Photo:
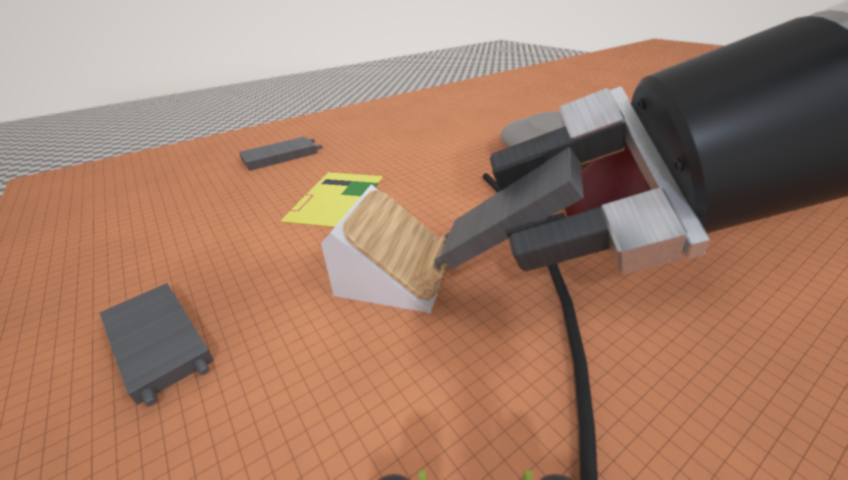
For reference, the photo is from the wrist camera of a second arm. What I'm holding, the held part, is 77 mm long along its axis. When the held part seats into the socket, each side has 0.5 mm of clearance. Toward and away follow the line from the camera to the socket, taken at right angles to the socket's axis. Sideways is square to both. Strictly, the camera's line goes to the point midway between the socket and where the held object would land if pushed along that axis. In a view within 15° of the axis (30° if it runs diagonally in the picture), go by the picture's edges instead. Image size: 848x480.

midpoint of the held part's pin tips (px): [442, 249]
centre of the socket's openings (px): [442, 255]
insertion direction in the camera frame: [-0.61, 0.53, 0.59]
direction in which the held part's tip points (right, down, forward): [-0.70, 0.44, 0.56]
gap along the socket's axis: 9.7 mm
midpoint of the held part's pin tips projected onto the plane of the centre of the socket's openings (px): [430, 259]
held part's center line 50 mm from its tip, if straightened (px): [512, 192]
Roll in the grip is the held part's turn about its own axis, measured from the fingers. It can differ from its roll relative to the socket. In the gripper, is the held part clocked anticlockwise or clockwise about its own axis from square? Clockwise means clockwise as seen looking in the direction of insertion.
clockwise
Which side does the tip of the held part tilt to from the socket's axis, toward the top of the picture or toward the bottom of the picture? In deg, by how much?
up, 7°
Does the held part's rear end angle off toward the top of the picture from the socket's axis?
no
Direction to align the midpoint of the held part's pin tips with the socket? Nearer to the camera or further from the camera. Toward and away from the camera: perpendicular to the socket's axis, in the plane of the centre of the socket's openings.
further
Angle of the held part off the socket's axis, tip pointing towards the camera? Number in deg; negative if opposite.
+2
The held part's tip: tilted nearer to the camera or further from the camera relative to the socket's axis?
nearer
